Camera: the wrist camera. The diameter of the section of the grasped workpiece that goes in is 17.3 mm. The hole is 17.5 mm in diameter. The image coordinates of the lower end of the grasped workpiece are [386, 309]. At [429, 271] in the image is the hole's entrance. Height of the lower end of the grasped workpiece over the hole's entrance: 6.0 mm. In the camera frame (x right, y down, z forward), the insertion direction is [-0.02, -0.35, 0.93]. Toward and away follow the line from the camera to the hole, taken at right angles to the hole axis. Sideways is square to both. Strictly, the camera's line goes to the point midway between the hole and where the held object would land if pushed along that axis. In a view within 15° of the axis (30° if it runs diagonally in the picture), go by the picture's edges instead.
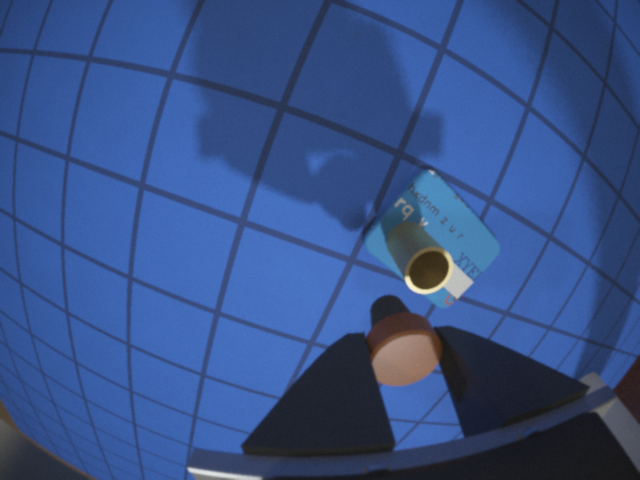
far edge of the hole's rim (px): [437, 286]
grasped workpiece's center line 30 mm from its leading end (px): [406, 362]
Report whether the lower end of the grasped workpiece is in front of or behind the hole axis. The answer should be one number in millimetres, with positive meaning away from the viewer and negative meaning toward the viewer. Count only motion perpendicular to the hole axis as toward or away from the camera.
1
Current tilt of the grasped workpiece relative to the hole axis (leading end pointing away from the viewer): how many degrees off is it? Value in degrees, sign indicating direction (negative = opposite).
0
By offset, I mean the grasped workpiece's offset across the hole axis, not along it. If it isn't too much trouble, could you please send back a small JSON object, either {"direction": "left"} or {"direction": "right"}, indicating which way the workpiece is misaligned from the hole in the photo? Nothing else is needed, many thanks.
{"direction": "left"}
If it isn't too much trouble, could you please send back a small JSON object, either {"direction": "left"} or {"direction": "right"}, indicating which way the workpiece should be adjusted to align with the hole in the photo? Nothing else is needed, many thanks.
{"direction": "right"}
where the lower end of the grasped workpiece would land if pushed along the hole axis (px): [383, 301]
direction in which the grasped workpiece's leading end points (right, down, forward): [-0.03, -0.36, 0.93]
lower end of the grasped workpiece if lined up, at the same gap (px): [434, 278]
